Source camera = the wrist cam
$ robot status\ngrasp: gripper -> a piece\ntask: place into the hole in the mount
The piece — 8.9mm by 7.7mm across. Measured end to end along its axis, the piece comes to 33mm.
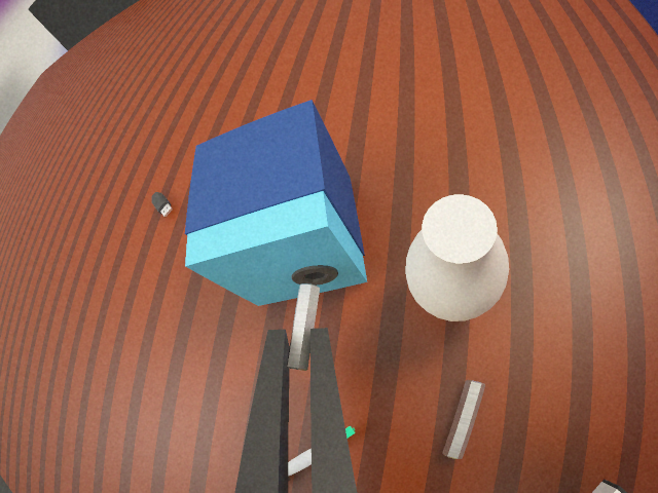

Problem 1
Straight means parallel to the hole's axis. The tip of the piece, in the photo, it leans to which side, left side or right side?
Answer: right
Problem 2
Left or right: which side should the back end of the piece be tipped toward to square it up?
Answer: Right
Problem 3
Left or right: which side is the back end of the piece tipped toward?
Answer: Left
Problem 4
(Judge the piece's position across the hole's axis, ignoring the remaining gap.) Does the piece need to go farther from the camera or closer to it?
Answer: Farther from the camera, by 8.6 mm.
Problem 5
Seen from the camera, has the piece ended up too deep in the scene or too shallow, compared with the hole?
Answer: Too shallow
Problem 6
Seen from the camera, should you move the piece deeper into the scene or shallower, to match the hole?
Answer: Deeper
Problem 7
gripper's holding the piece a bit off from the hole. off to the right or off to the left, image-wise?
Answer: to the left
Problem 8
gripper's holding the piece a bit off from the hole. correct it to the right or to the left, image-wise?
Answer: to the right
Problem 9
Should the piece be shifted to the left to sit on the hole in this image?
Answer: No
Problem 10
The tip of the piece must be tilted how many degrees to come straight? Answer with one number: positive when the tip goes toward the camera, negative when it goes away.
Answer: -5.3°
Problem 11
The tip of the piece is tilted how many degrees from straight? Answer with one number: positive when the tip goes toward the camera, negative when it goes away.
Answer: +5.3°
